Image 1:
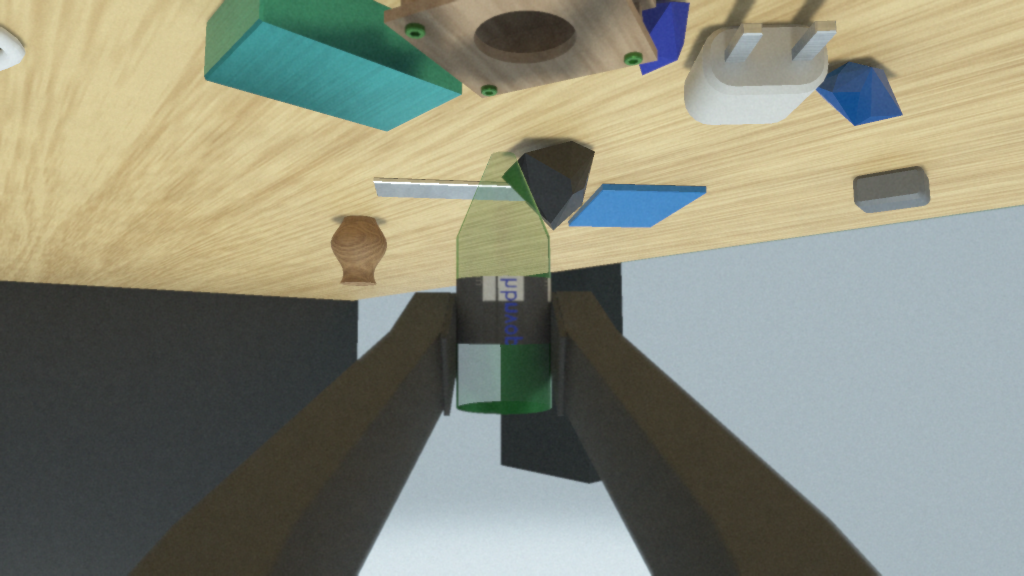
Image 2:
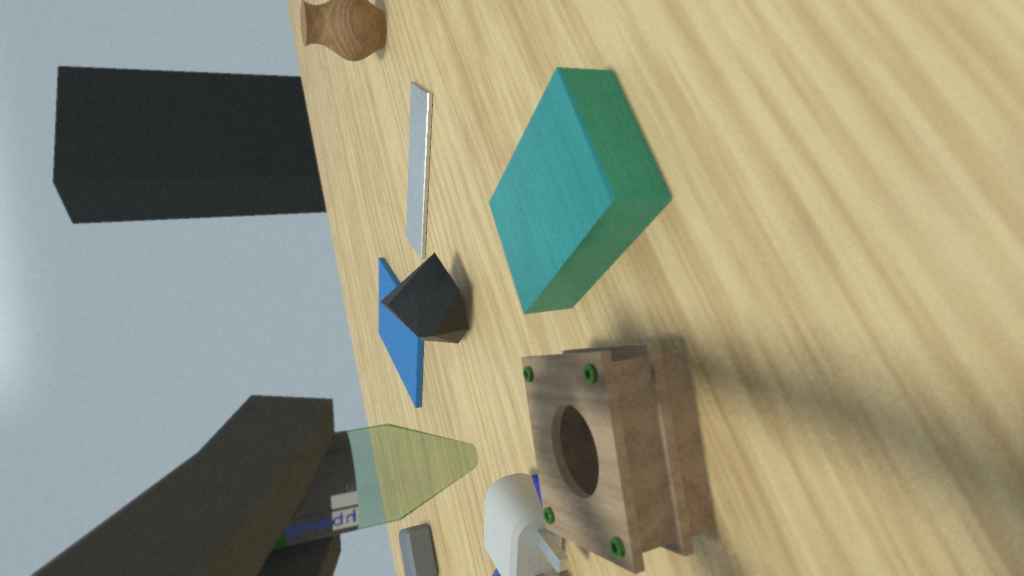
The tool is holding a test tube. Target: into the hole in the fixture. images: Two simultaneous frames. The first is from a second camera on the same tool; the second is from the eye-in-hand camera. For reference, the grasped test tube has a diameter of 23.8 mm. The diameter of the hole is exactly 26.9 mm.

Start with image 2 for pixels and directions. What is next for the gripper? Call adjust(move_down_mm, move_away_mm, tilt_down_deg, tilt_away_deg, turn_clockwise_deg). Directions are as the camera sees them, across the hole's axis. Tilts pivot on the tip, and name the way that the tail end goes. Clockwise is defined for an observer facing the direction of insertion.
adjust(4.9, 3.4, 2, -2, 0)
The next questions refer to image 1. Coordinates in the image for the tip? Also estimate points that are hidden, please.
(502, 154)
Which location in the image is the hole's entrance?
(525, 39)
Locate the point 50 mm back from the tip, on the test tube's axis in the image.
(503, 350)
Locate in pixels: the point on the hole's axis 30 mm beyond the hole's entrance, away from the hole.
(525, 150)
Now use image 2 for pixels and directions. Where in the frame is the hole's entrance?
(573, 450)
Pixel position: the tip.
(474, 455)
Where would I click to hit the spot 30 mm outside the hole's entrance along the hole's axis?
(477, 473)
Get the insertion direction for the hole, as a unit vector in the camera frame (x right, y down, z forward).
[0.91, -0.10, 0.41]
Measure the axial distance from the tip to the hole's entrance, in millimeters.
30.9 mm
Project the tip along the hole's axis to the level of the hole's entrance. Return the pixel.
(574, 432)
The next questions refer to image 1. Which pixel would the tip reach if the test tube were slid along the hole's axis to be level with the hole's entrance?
(502, 39)
